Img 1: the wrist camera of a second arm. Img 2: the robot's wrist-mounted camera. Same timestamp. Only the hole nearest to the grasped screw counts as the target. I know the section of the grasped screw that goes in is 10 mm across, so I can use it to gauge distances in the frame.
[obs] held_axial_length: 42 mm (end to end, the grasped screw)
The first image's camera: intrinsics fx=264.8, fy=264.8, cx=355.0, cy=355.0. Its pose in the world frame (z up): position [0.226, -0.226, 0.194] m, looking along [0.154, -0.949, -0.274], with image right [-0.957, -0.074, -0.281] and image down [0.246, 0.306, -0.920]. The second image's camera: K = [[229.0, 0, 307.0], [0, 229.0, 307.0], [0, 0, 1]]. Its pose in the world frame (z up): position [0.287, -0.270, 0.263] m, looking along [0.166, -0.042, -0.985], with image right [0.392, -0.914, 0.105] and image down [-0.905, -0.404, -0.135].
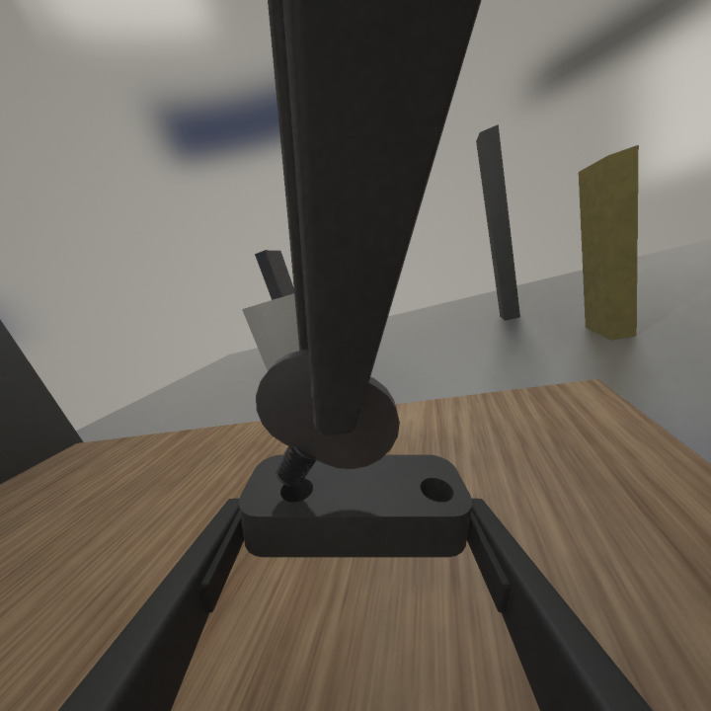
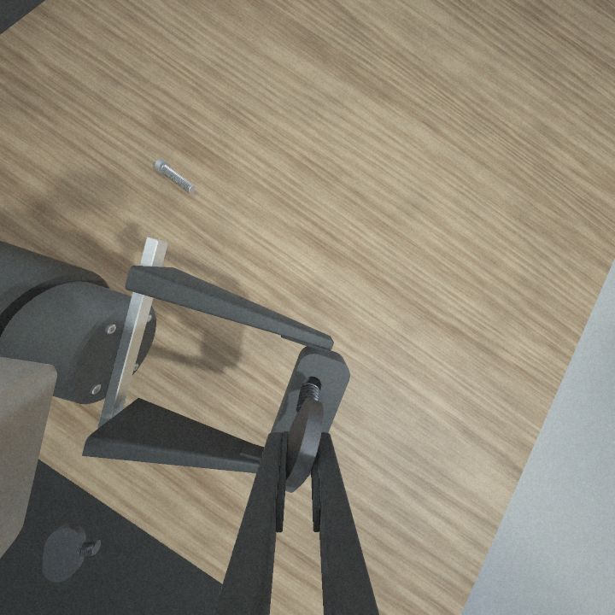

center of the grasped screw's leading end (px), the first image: [289, 474]
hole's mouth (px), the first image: [296, 489]
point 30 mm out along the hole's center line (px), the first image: [291, 408]
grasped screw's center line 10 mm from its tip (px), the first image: [303, 451]
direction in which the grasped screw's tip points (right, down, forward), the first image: [-0.51, 0.82, 0.26]
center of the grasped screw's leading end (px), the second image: [310, 388]
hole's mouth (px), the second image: [311, 385]
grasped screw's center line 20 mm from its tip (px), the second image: [302, 427]
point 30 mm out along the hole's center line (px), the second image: [314, 419]
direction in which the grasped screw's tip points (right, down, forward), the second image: [0.18, -0.59, 0.79]
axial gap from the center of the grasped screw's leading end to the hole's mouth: 7.4 mm
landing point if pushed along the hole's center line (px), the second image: [309, 381]
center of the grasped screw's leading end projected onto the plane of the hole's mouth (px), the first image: [290, 493]
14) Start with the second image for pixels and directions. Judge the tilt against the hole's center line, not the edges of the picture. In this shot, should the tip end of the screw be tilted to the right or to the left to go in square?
It should be tilted to the left.
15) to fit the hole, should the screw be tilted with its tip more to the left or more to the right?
left
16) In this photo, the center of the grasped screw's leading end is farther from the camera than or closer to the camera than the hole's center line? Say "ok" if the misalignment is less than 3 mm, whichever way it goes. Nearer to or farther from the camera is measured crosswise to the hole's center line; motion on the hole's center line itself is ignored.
ok
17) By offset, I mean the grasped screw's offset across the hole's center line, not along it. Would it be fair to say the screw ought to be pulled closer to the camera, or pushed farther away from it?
pushed
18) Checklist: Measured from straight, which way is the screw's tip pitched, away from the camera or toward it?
The tip is pitched 28° toward the camera.
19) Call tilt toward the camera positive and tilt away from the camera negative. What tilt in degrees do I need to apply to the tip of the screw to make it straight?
-28°
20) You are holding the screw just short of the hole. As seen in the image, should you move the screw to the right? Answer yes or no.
Yes
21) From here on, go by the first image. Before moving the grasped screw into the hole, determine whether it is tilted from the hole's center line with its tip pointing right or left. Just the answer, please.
left
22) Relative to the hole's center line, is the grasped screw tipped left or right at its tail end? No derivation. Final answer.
right
